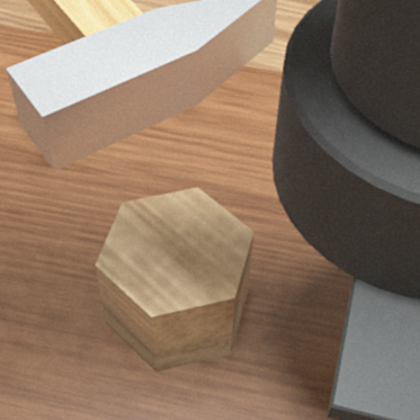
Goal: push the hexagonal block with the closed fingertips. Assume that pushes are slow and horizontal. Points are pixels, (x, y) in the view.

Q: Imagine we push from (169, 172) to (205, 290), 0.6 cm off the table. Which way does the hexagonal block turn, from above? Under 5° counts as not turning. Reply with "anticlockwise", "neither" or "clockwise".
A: clockwise
